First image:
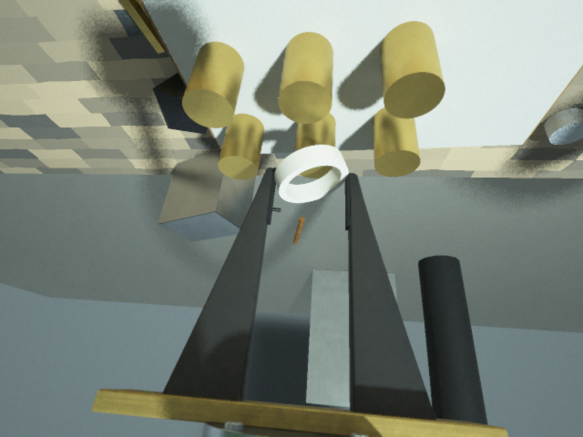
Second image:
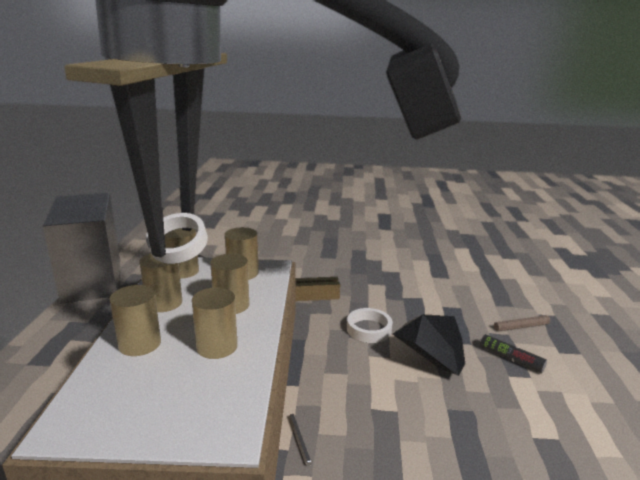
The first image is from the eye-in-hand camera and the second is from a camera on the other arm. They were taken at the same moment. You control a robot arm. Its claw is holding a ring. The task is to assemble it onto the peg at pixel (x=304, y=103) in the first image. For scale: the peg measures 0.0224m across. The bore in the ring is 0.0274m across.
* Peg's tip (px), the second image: (229, 261)
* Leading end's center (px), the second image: (179, 243)
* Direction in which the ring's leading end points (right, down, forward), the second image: [0.06, 0.72, 0.69]
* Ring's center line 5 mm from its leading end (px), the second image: (177, 237)
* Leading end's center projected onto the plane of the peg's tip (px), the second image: (180, 259)
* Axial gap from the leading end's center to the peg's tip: 11 mm
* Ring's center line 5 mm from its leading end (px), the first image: (311, 176)
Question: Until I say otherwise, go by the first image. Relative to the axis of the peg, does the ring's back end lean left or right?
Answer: Right
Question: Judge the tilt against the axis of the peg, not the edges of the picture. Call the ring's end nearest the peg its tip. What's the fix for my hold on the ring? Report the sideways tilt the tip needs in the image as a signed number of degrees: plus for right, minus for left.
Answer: 20.4°
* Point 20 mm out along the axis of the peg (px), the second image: (227, 231)
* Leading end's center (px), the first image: (308, 168)
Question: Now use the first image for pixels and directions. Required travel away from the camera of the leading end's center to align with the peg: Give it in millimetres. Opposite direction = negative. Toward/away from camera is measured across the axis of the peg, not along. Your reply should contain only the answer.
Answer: -29
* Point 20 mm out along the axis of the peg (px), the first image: (301, 141)
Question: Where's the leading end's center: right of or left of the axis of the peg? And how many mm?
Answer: Right, 4 mm
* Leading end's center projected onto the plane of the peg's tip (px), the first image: (309, 150)
